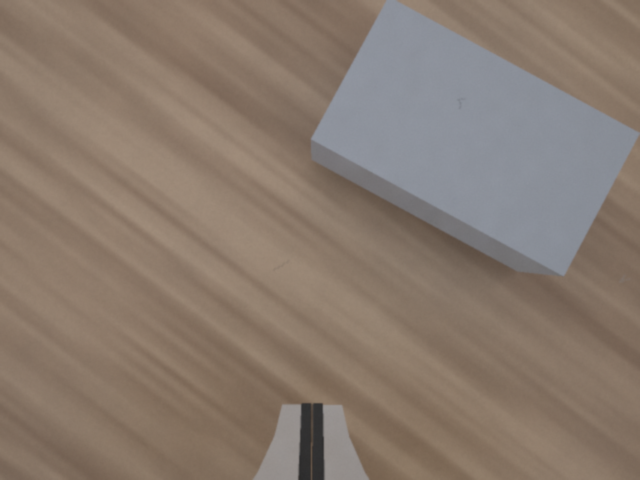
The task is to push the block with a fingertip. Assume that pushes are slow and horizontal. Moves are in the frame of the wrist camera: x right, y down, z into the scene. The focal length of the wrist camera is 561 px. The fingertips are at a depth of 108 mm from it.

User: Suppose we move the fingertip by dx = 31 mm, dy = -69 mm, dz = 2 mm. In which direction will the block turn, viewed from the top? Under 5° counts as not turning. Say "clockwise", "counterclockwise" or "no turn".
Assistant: clockwise
